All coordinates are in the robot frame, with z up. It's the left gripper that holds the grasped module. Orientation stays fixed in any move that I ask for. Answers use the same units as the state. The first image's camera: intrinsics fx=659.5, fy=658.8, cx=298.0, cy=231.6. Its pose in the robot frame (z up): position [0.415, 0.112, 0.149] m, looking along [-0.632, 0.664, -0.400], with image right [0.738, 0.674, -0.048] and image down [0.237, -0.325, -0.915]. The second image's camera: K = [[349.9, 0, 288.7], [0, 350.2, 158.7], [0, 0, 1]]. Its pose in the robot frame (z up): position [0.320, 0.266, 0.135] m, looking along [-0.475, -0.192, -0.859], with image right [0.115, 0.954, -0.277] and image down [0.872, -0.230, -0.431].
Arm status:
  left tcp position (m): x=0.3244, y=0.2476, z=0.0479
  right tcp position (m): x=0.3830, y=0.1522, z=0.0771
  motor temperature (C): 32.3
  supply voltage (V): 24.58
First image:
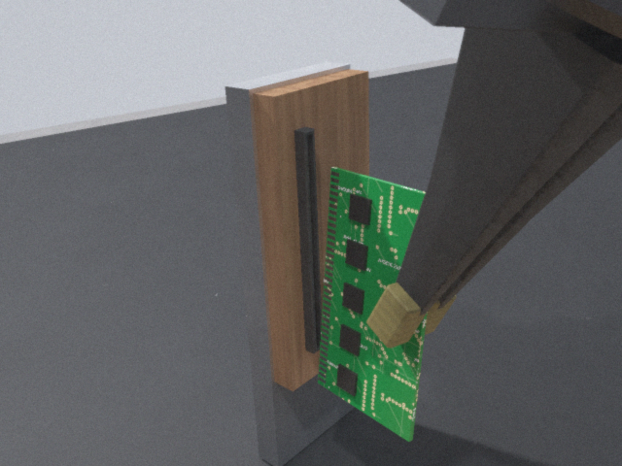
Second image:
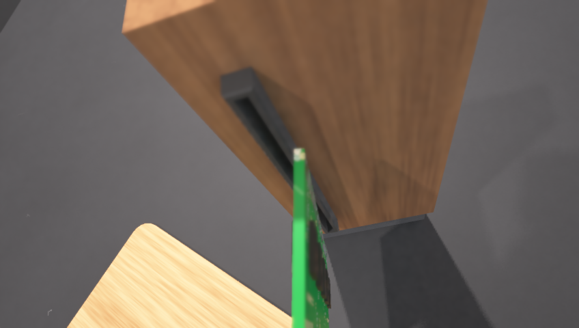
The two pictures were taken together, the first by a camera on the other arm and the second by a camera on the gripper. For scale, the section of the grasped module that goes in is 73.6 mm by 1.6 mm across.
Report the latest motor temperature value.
32.3 C

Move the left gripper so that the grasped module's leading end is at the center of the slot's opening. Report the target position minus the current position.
x=-0.0039, y=-0.0002, z=0.0100
